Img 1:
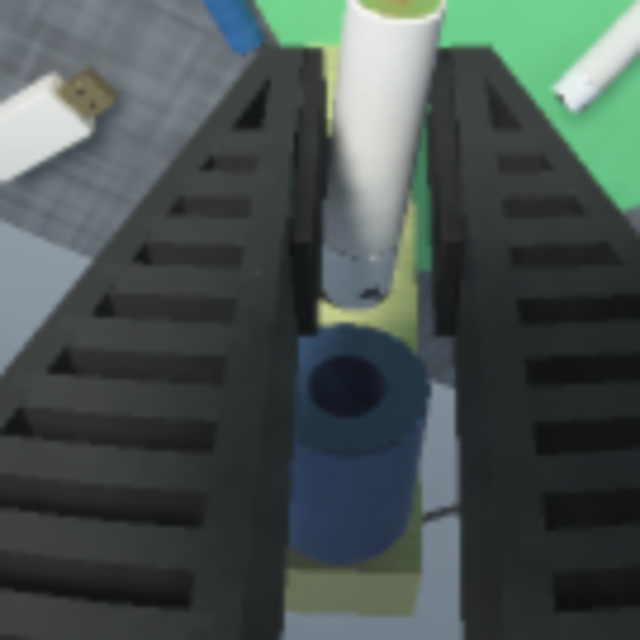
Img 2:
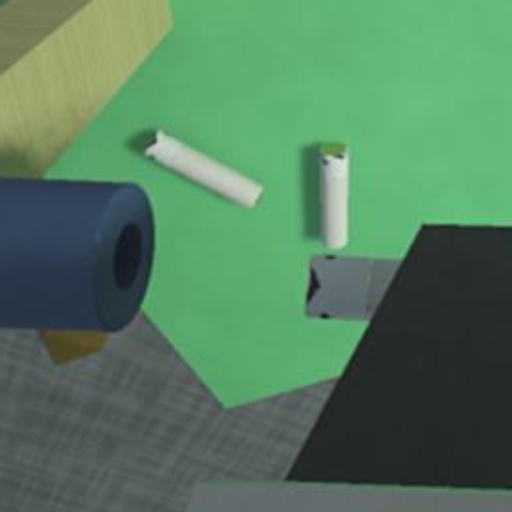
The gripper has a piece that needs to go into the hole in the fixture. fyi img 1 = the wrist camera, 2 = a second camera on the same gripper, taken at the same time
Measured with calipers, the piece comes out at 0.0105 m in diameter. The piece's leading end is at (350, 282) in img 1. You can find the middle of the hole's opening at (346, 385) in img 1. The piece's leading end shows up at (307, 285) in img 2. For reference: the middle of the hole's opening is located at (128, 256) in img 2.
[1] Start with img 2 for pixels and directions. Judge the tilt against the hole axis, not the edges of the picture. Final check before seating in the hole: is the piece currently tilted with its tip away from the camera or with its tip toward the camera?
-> It is tilted with its tip 6° toward the camera.
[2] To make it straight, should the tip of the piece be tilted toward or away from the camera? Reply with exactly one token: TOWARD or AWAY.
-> AWAY
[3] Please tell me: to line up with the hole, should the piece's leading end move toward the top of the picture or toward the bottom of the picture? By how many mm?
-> 3.6 mm up
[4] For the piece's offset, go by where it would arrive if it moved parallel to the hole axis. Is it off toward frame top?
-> No
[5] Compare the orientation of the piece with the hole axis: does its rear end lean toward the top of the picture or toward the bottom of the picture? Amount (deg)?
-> 1 degree down
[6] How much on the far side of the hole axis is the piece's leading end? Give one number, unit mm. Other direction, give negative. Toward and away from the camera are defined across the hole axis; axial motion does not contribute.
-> -4.6
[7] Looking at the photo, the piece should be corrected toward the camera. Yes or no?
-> No
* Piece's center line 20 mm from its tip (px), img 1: (369, 166)
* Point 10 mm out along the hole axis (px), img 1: (348, 347)
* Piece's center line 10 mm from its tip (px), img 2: (367, 288)
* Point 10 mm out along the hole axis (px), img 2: (186, 258)
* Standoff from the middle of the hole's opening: 32.0 mm
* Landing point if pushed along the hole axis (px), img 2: (114, 277)
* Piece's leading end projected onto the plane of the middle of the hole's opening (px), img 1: (342, 416)
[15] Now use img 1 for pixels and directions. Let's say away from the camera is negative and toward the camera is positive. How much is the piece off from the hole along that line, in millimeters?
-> +5.8 mm
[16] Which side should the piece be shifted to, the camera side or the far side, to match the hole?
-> The far side, 5.8 mm.
